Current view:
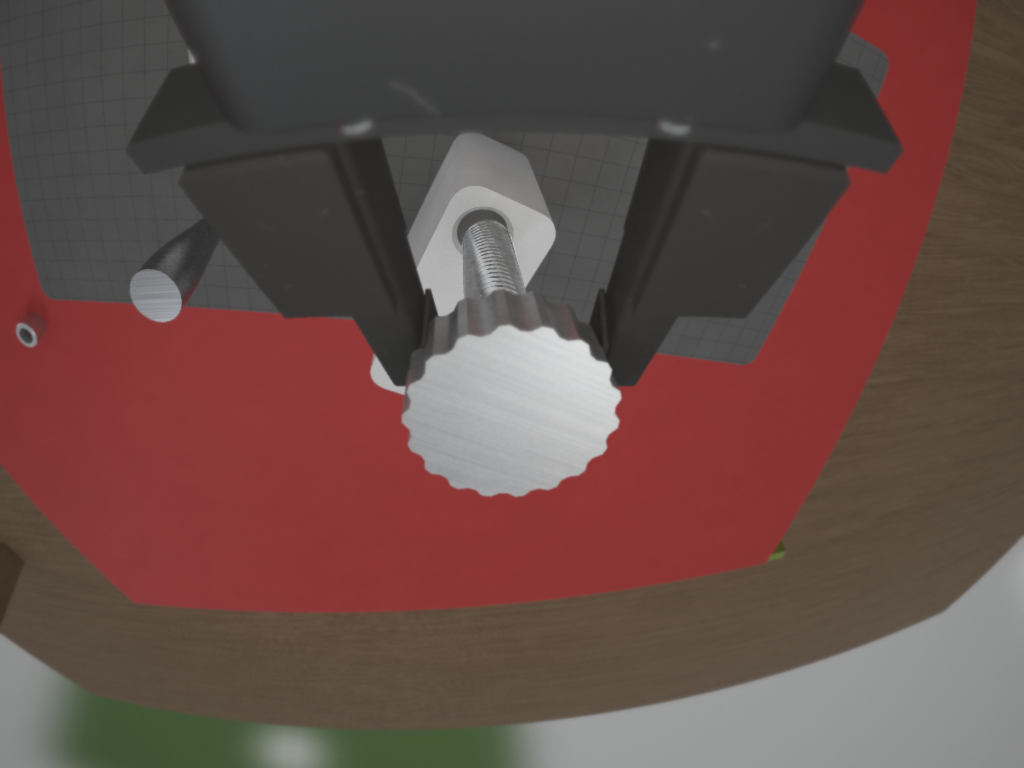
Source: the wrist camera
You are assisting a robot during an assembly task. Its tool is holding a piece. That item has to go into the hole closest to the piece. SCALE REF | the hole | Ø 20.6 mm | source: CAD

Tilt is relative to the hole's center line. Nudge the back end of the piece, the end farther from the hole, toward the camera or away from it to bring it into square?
Away from it

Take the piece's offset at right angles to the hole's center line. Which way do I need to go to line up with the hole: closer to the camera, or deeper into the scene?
Closer to the camera.

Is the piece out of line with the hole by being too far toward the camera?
No

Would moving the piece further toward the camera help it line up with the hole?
Yes

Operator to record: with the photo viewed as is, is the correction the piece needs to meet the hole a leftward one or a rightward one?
Leftward
